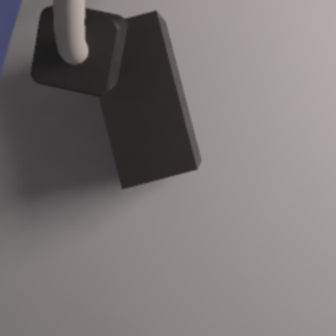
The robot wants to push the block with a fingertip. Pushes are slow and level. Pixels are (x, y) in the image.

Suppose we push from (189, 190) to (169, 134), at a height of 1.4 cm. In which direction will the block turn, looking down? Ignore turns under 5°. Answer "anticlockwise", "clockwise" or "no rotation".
no rotation
